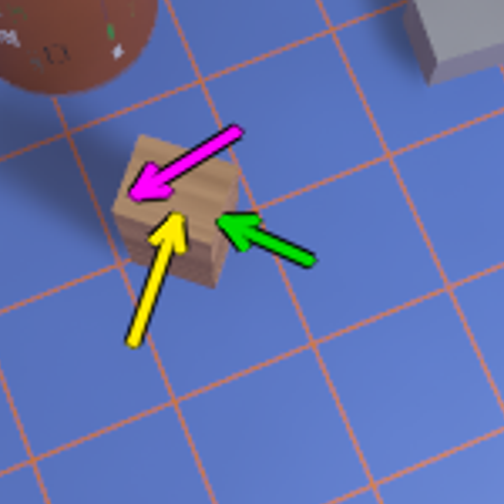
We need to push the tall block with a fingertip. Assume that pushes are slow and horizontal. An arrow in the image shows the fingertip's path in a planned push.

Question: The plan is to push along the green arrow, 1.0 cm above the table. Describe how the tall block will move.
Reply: It slides, and turns counterclockwise by about 35° (seen from above).
